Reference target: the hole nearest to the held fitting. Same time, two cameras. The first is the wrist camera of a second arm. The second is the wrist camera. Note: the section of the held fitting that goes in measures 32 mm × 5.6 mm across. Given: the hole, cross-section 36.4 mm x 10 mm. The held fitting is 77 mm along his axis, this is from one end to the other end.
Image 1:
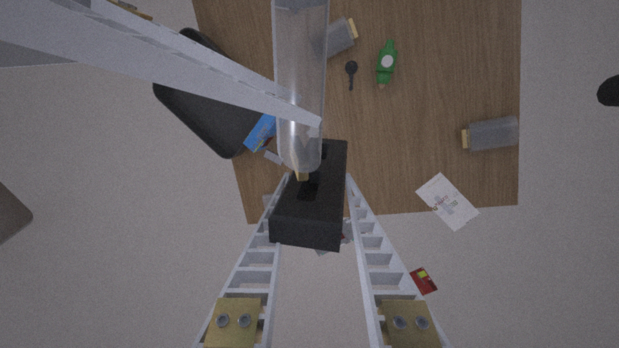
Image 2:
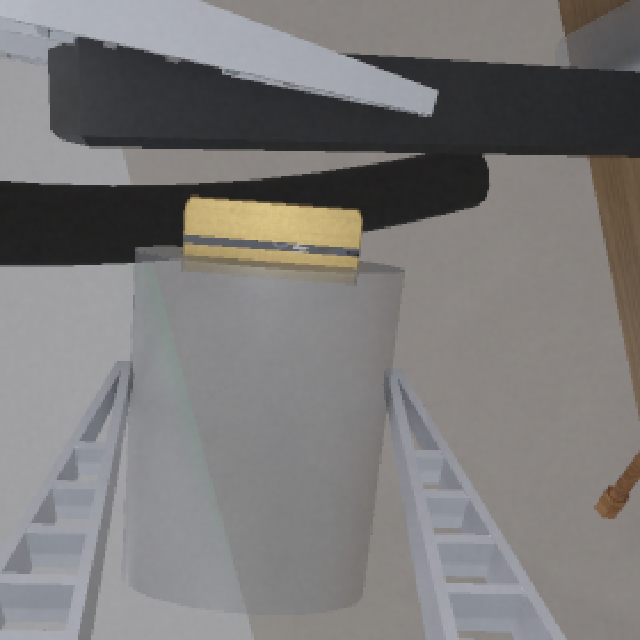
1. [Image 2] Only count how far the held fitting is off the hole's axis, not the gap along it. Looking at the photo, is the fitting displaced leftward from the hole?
No

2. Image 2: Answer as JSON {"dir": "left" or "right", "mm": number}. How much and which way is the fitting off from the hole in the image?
{"dir": "right", "mm": 2.9}

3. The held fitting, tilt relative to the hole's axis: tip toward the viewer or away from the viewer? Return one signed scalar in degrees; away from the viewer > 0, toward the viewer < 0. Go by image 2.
1.3

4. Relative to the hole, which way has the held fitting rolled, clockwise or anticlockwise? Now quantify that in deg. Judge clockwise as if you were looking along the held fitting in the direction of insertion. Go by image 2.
Anticlockwise, 21.1°

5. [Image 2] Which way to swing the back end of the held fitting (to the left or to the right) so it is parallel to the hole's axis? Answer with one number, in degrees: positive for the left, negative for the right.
-2.6

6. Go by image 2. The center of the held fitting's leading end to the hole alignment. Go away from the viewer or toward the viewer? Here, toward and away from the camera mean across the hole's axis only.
Away

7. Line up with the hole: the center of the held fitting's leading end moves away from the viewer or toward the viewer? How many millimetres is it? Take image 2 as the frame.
Away, 6.8 mm

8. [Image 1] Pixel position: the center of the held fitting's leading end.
(298, 167)

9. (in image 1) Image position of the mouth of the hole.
(310, 183)

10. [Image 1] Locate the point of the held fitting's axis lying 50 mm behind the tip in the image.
(298, 73)

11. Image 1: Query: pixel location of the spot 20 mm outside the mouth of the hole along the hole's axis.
(311, 151)

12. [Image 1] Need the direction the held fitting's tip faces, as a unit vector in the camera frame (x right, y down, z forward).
[-0.03, 0.87, 0.50]

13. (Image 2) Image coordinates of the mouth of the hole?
(260, 147)

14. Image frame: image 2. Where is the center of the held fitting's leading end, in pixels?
(274, 203)

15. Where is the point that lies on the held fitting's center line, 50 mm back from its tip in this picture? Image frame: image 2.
(253, 461)

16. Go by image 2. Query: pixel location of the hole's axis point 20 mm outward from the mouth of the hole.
(257, 255)

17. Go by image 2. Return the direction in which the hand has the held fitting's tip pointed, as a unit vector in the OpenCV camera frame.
[0.08, -0.96, -0.28]

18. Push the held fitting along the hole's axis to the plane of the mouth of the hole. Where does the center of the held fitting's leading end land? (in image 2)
(276, 149)

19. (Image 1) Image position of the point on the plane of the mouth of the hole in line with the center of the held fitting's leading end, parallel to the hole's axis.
(297, 181)
